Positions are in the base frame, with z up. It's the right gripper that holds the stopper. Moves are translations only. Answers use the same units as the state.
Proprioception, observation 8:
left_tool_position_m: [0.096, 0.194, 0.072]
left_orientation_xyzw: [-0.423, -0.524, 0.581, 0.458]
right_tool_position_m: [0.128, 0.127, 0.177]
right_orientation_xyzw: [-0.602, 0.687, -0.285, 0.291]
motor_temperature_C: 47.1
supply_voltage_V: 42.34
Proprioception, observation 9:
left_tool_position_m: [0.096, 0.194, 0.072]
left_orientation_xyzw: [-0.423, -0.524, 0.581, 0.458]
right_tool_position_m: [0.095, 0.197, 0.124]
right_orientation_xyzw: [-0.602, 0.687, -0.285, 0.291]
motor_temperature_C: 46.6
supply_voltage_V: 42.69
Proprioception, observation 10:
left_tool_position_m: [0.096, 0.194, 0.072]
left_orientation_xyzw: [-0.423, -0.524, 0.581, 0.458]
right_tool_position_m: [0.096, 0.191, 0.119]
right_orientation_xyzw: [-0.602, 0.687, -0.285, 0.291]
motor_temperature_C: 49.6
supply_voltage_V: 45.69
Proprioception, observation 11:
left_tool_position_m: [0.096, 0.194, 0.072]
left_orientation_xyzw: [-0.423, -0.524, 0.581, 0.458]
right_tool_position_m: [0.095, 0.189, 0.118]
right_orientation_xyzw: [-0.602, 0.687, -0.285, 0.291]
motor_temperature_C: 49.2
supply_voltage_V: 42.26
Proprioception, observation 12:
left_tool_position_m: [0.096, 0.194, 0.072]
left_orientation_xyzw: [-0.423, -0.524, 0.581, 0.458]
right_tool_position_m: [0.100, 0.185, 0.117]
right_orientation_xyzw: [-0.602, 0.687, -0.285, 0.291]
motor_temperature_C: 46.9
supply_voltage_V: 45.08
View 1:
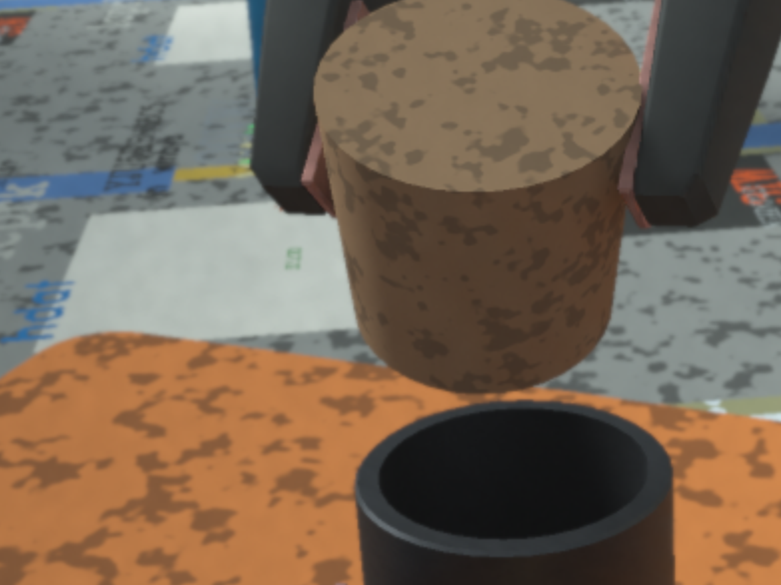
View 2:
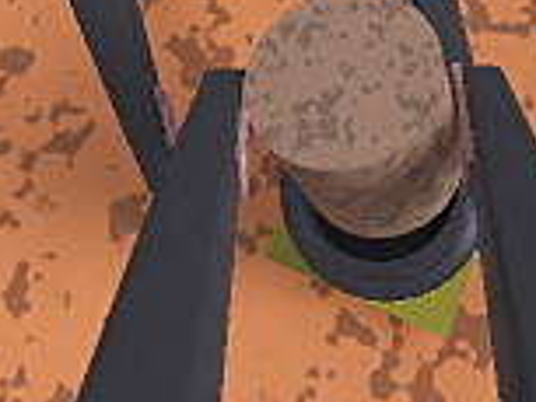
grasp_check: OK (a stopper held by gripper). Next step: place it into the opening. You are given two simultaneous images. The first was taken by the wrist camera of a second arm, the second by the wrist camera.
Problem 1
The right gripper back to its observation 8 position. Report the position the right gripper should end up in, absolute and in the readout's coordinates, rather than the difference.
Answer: [0.128, 0.127, 0.177]
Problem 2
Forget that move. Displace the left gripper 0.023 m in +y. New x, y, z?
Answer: [0.096, 0.217, 0.072]
